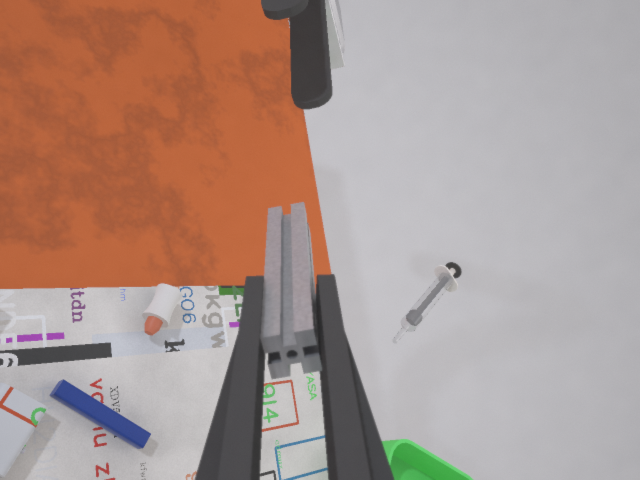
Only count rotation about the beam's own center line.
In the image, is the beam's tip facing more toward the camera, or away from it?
Away
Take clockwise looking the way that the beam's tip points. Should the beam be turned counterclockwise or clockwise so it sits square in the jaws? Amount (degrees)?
Clockwise, 10 deg
